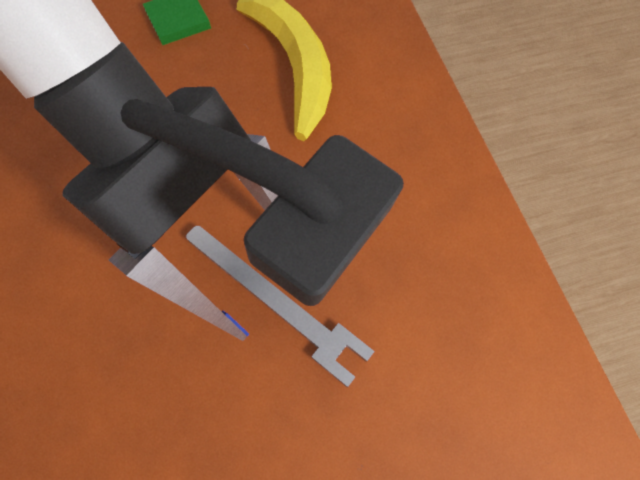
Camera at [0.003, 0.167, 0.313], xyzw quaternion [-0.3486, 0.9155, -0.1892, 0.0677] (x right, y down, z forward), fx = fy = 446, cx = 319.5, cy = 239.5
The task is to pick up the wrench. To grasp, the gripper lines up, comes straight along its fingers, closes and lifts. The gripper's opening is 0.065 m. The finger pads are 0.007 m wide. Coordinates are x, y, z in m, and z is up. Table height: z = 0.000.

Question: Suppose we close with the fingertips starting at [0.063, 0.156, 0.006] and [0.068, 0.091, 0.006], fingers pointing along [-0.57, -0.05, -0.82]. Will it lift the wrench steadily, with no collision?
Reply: Yes.
